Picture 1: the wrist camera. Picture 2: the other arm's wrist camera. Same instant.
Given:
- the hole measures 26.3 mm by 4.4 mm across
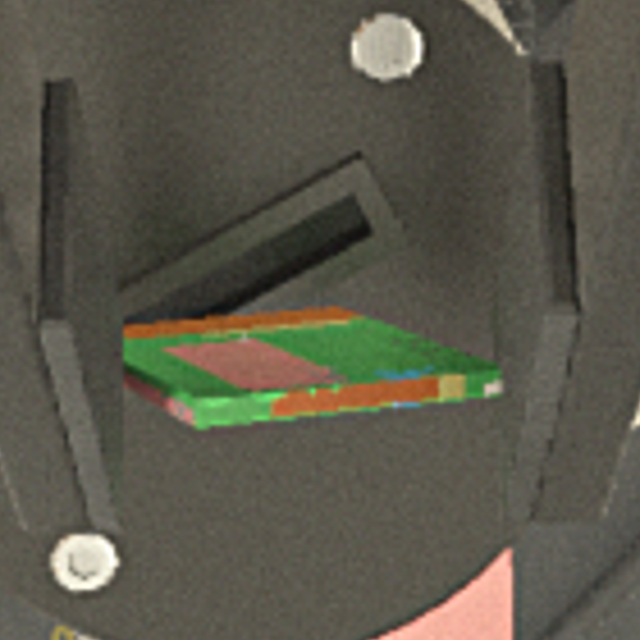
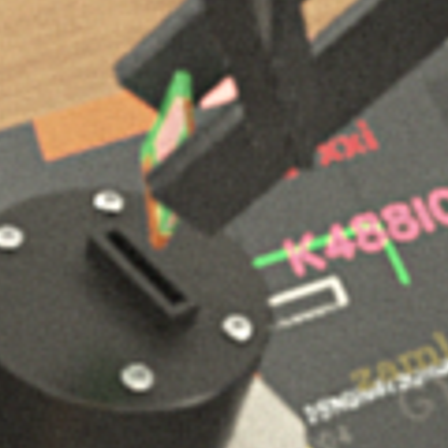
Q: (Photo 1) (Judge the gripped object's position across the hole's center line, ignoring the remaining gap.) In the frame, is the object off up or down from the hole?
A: down
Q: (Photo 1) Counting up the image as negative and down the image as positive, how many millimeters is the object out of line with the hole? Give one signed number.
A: +1.5 mm
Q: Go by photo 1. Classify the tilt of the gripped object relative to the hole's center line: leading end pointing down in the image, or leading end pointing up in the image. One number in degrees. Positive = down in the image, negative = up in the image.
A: 1
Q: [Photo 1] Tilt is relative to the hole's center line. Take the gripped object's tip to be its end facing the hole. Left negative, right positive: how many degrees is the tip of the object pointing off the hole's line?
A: -22°
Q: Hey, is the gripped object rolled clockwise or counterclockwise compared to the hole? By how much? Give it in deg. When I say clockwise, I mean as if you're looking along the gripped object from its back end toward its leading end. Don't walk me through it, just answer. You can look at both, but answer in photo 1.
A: 27° clockwise
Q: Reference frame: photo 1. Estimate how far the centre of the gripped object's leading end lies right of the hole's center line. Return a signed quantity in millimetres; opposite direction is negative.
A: -2.3
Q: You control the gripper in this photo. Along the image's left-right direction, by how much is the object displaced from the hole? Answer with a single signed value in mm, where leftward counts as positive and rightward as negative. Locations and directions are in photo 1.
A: +2.3 mm
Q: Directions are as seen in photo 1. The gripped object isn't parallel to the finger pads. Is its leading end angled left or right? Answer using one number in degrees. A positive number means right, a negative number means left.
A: -22
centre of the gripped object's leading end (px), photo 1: (204, 330)
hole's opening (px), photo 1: (237, 283)
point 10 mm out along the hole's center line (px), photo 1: (234, 299)
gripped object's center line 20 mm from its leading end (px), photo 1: (292, 369)
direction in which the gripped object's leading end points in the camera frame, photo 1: [-0.31, -0.25, 0.92]
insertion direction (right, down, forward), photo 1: [0.07, -0.27, 0.96]
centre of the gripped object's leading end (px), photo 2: (151, 199)
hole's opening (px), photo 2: (144, 266)
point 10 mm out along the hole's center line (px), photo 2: (152, 233)
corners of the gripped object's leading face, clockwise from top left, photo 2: (140, 151), (150, 151), (162, 249), (152, 249)
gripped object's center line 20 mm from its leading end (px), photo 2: (174, 154)
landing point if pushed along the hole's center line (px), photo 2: (136, 259)
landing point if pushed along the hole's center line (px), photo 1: (212, 298)
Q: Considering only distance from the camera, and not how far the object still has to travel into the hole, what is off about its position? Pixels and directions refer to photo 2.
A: It is too far from the camera
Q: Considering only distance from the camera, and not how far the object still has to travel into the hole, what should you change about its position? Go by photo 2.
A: Move it closer to the camera
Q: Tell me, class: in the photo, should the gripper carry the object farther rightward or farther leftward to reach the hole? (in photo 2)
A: It should carry it farther rightward.
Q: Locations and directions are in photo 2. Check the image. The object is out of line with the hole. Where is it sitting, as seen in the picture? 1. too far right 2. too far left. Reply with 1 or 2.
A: 2
